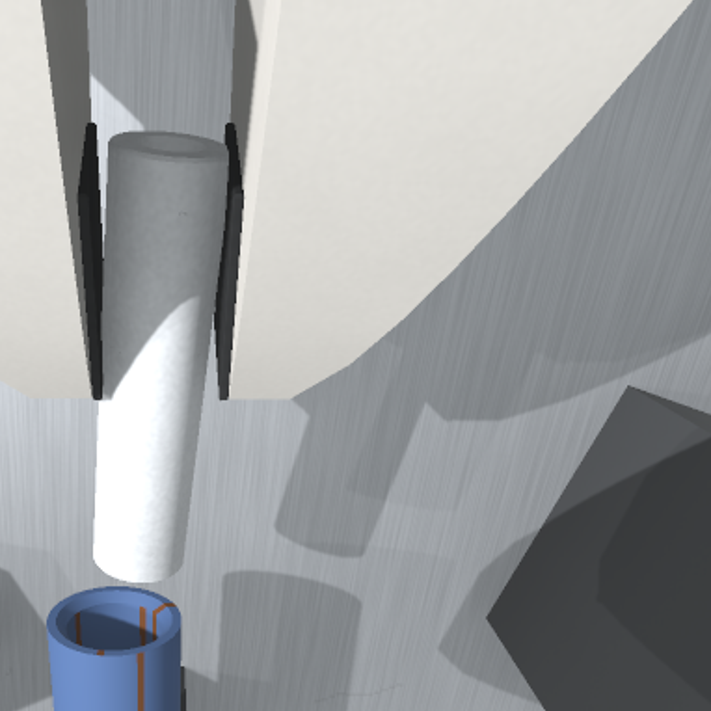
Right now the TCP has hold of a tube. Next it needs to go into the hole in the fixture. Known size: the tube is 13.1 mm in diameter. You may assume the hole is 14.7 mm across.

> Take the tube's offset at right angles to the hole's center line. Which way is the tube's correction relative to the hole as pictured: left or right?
Left
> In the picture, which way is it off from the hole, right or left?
right
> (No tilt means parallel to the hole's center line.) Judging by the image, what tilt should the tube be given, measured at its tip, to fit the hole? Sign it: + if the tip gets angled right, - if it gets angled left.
4°
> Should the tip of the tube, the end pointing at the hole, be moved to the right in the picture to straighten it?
Yes
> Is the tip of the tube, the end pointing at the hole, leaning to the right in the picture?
No
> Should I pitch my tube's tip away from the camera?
No.
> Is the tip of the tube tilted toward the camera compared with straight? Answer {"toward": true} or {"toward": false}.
{"toward": false}
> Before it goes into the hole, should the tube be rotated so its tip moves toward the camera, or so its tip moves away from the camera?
It should be rotated so its tip moves toward the camera.
